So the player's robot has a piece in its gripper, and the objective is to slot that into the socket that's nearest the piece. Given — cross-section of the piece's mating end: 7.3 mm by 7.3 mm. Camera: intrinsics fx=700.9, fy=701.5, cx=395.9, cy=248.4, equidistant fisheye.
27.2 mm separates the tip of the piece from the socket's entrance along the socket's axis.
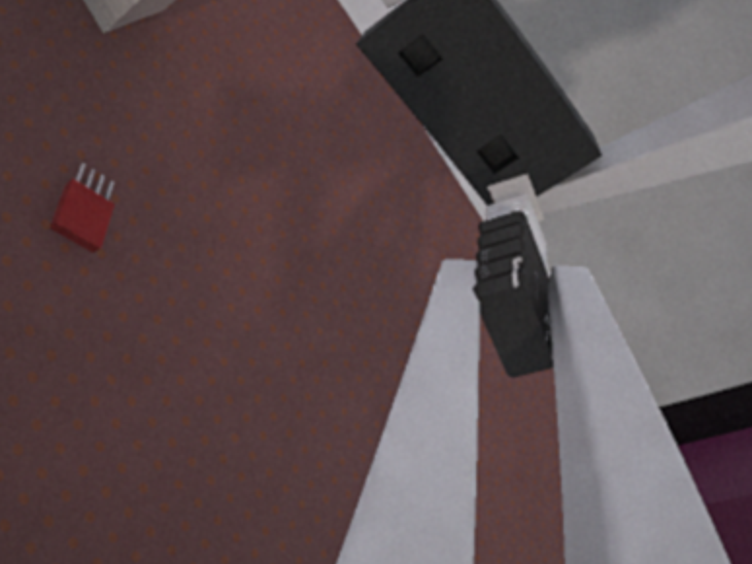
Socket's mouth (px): (497, 155)
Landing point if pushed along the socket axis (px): (511, 147)

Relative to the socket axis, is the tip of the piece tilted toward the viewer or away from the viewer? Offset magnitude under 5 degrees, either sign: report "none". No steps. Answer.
none

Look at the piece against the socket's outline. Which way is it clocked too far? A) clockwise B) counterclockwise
A

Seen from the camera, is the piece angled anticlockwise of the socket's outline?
No
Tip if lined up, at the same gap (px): (500, 200)

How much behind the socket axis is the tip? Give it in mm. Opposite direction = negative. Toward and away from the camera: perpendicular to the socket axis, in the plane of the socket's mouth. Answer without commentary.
-1.9

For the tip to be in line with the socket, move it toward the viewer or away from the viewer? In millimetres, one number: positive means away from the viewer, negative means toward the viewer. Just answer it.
1.9

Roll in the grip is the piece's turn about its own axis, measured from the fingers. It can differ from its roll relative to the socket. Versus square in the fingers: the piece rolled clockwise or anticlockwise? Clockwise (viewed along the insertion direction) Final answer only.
Anticlockwise

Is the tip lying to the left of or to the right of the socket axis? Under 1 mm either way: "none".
Right

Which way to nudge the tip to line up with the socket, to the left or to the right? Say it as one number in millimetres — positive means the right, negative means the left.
-3.8
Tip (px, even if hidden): (516, 191)
